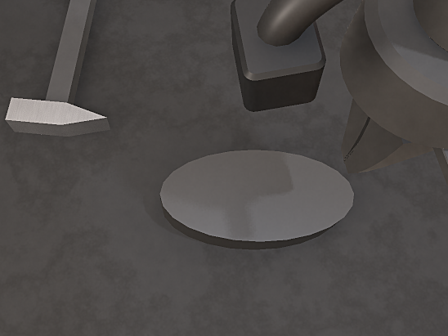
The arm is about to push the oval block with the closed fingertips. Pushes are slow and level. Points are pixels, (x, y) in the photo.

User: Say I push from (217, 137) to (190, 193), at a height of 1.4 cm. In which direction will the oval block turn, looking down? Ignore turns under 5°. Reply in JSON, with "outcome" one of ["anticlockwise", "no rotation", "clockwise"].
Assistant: {"outcome": "anticlockwise"}
